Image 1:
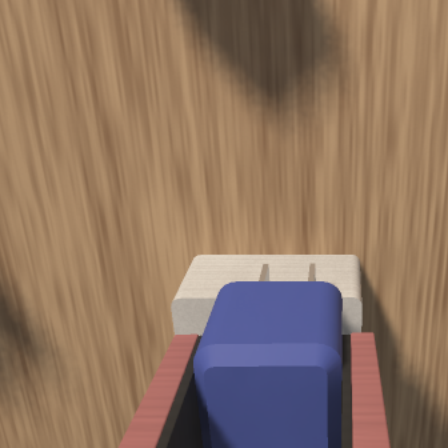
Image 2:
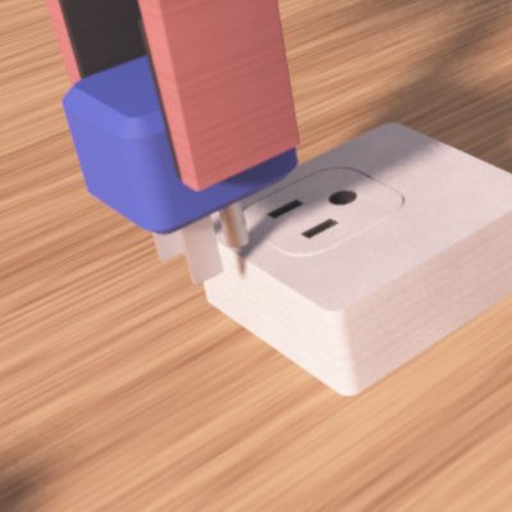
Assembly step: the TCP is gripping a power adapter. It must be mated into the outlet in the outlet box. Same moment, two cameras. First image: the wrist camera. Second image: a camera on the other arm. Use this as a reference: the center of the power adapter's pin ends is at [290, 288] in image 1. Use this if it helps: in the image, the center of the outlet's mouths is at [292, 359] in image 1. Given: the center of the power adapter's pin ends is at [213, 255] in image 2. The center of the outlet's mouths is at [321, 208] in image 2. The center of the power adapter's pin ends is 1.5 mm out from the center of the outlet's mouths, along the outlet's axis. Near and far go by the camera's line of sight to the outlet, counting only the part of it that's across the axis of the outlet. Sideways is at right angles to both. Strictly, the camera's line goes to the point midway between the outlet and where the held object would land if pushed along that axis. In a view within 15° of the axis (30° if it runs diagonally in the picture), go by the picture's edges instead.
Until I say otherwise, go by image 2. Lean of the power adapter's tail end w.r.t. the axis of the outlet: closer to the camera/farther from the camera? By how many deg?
0°
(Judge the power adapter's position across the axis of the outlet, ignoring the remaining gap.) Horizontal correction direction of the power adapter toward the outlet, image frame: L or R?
R
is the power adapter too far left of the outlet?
yes
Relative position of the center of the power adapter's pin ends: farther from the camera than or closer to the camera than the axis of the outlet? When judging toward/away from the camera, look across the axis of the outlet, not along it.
Closer
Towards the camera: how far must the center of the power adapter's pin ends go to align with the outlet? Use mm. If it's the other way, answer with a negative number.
-12.2
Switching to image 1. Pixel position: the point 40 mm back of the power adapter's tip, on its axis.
[269, 414]
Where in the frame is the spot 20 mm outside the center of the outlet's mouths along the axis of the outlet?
[284, 418]
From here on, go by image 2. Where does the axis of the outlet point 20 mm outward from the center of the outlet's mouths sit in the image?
[307, 129]
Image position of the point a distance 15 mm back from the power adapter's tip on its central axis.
[199, 194]
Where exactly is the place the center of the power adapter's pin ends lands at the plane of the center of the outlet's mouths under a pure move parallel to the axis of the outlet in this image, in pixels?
[215, 261]
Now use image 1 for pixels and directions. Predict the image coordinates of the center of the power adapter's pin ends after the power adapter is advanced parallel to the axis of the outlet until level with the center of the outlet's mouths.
[291, 284]
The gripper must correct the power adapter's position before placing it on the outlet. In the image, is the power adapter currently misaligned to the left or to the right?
To the left
